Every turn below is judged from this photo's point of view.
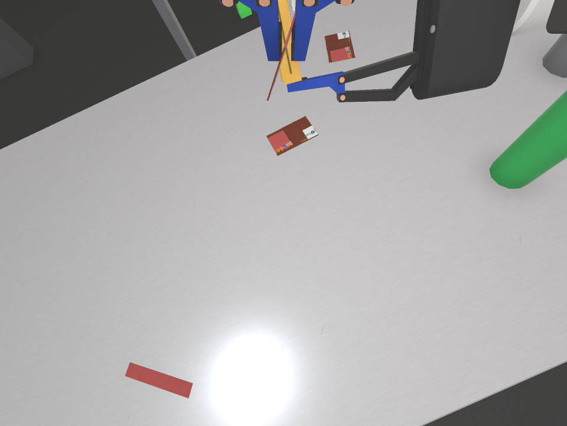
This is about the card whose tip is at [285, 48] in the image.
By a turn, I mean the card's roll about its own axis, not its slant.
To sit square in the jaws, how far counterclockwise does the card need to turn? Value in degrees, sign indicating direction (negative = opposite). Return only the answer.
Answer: +21
